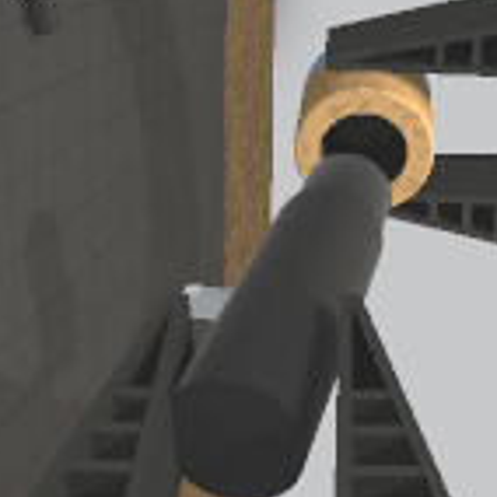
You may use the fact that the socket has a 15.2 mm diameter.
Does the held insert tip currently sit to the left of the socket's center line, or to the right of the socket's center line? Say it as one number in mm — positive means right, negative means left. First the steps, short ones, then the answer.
Tip at (349, 193), socket at (363, 152)
Gap along the axis ≈ 10.4 mm
Pushed straight in, it lands at (351, 163)
Its miss has a component of 11.7 px left
Scale that way ≈ 5.82 px/mm
Offset = 11.7 / 5.82 = 2.0 mm
So: -2.0
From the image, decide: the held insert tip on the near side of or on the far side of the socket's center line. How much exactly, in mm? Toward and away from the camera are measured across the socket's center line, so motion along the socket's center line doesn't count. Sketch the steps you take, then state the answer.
Tip at (349, 193), socket at (363, 152)
Gap along the axis ≈ 10.4 mm
Pushed straight in, it lands at (351, 163)
Its miss has a component of 11.1 px to the far side
Scale that way ≈ 5.12 px/mm
Offset = 11.1 / 5.12 = 2.2 mm
So: far side, 2.2 mm
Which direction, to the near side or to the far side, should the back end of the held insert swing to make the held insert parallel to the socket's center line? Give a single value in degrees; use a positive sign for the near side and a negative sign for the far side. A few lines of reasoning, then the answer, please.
Tip at (349, 193)
50 mm back along its center line: (276, 349)
If it were straight, that would be at (334, 389)
The difference has a component of 32.0 px to the near side
At about 6.13 px/mm, that's 32.0 / 6.13 = 5.2 mm
Its back end leans asin(5.2 / 50) = 6° that way, so its tip points to the far side
So: -6
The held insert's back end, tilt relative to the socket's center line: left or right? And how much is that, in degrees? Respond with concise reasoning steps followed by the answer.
Tip at (349, 193)
50 mm back along its center line: (276, 349)
If it were straight, that would be at (334, 389)
The difference has a component of 60.1 px left
At about 7.91 px/mm, that's 60.1 / 7.91 = 7.6 mm
Its back end leans asin(7.6 / 50) = 9° that way, so its tip points right
So: left, 9°
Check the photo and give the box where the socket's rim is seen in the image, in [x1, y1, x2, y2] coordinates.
[319, 113, 407, 190]
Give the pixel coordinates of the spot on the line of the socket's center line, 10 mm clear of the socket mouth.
(362, 181)
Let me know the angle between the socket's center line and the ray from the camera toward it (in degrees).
28°
